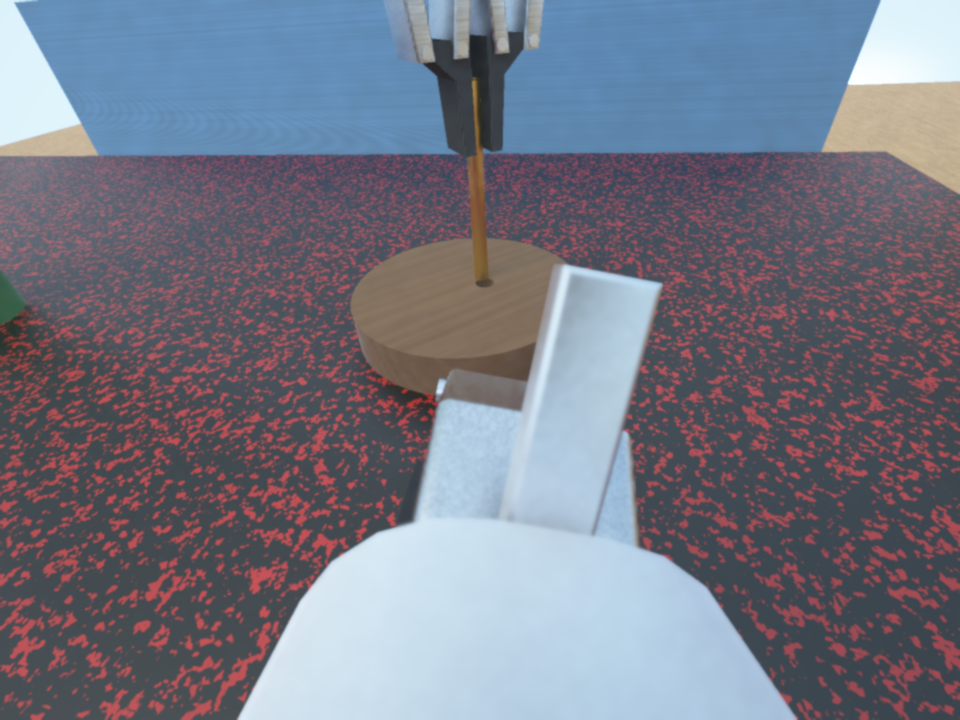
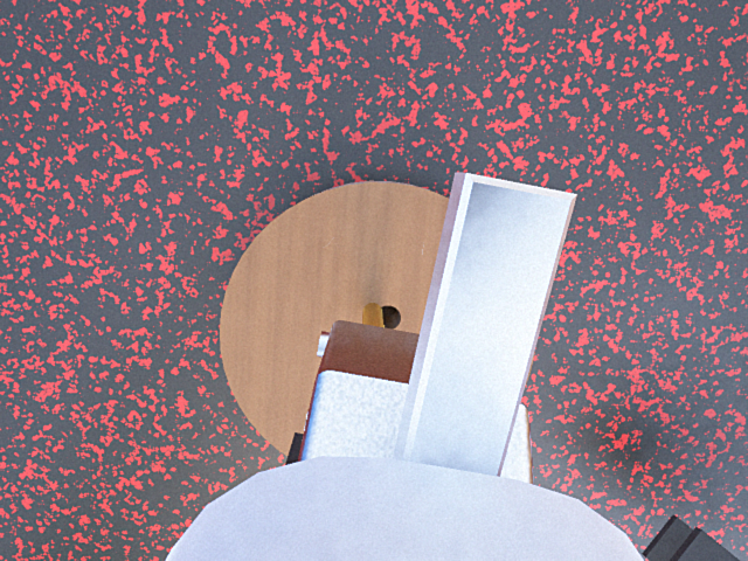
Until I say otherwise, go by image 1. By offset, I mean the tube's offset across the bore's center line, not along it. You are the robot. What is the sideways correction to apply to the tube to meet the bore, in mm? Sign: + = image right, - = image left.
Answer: +1.6 mm
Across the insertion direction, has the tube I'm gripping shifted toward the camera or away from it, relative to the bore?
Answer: It has shifted away from the camera.
